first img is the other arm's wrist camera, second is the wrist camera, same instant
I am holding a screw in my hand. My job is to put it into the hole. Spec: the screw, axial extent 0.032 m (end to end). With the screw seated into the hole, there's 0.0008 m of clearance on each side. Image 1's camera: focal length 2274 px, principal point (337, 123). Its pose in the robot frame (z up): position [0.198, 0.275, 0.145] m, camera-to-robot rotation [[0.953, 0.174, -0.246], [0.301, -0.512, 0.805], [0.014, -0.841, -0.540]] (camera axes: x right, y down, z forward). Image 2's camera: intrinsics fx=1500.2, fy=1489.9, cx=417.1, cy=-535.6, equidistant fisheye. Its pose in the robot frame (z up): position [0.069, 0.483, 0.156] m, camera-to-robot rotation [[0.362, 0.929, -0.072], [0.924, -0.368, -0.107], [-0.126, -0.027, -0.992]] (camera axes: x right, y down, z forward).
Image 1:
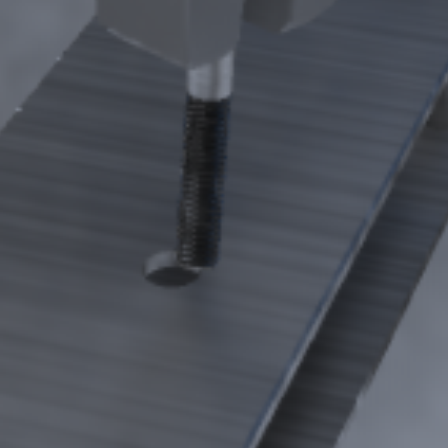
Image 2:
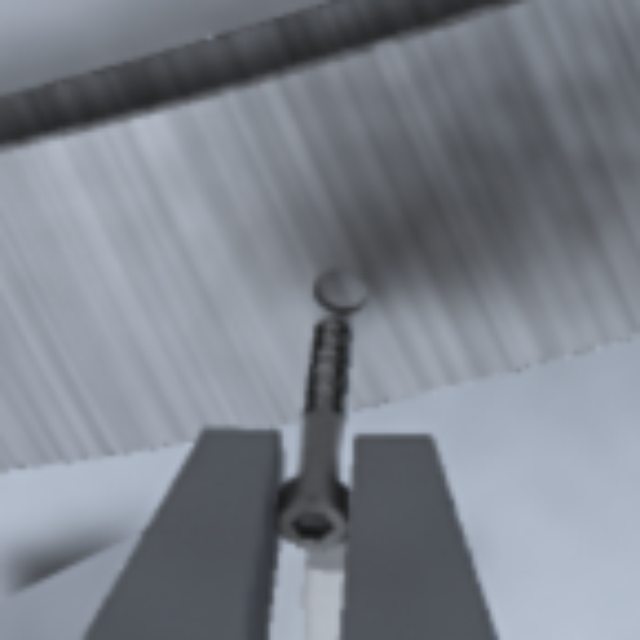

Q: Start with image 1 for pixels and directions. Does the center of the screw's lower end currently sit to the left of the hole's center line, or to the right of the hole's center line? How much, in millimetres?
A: 2 mm right

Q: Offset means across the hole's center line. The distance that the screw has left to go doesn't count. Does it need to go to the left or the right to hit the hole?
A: left

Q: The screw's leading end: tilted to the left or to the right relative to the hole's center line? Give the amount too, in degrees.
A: 5° left

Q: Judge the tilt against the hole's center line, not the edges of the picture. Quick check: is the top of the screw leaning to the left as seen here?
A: No.

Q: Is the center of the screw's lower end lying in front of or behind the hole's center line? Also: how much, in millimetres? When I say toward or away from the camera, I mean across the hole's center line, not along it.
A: 2 mm in front
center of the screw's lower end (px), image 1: (196, 260)
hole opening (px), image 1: (172, 269)
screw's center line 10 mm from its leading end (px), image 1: (203, 161)
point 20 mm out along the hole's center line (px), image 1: (166, 81)
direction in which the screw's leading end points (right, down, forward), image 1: [-0.09, 0.89, 0.45]
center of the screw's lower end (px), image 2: (333, 332)
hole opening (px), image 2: (340, 292)
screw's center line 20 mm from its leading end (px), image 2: (321, 443)
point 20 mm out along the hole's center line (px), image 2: (301, 397)
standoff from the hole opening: 3 mm
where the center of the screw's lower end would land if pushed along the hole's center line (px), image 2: (337, 319)
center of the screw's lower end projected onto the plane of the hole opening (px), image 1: (197, 284)
